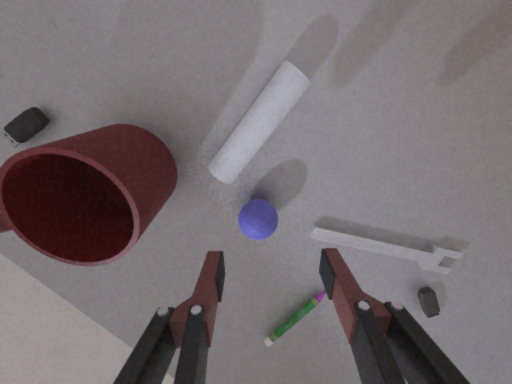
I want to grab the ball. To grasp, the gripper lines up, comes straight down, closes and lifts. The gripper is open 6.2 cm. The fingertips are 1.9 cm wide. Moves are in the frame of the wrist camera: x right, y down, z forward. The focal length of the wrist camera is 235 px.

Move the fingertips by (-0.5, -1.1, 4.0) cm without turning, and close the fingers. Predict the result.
The fingers miss it, and close on air.
